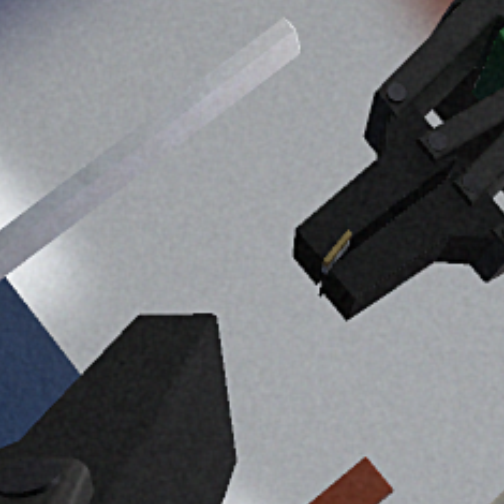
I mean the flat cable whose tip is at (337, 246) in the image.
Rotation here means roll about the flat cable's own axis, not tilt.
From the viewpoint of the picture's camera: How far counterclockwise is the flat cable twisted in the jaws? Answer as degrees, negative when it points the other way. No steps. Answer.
13
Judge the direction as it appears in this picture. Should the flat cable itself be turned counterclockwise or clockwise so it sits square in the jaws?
Clockwise
